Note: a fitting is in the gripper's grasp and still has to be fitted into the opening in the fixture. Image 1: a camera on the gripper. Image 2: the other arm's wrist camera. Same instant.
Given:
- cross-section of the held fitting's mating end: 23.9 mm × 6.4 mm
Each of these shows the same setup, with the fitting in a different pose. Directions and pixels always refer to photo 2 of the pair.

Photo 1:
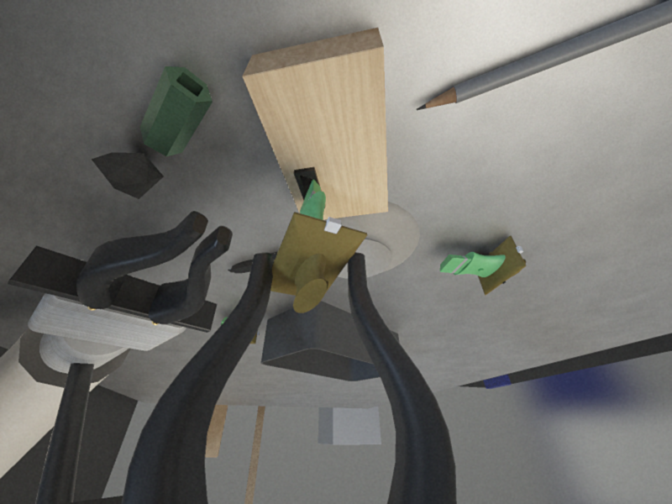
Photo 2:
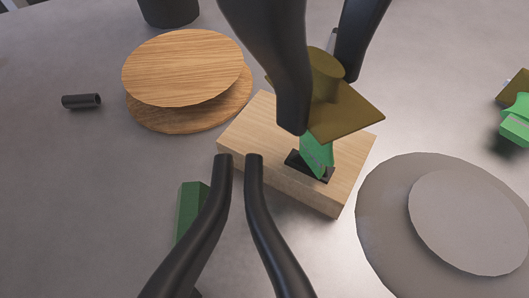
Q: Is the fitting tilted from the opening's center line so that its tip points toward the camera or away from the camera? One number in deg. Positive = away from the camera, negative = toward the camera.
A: -5
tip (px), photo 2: [312, 164]
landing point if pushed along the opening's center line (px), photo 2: [312, 165]
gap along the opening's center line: 2 mm

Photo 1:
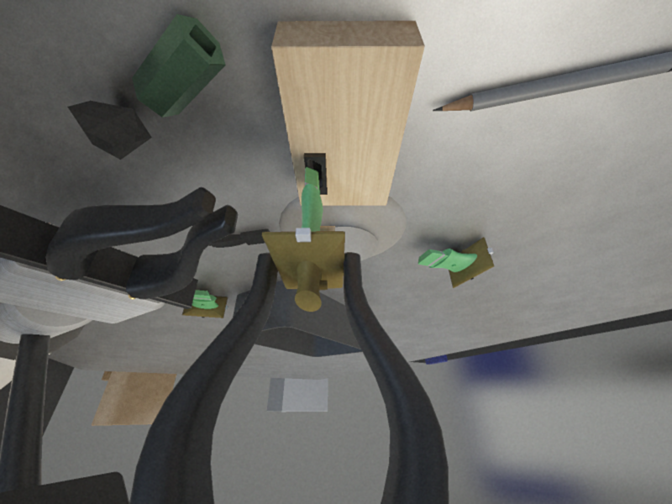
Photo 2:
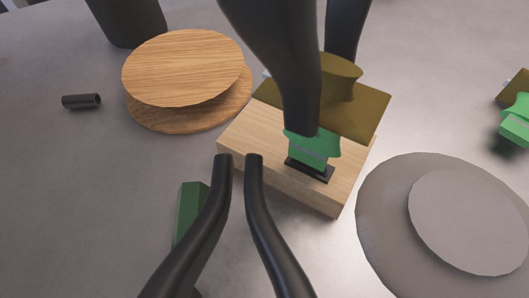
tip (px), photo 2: [307, 159]
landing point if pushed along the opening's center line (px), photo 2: [306, 165]
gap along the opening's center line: 6 mm

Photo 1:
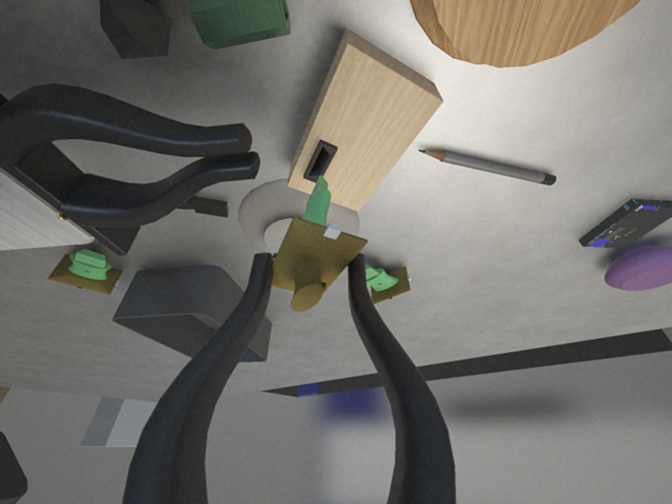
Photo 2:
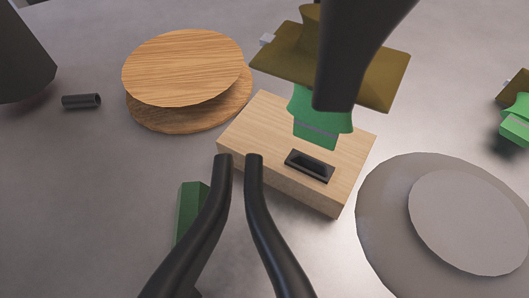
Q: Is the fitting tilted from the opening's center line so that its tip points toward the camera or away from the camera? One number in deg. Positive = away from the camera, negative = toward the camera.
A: 2
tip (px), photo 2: [314, 139]
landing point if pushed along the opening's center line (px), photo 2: [309, 164]
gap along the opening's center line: 25 mm
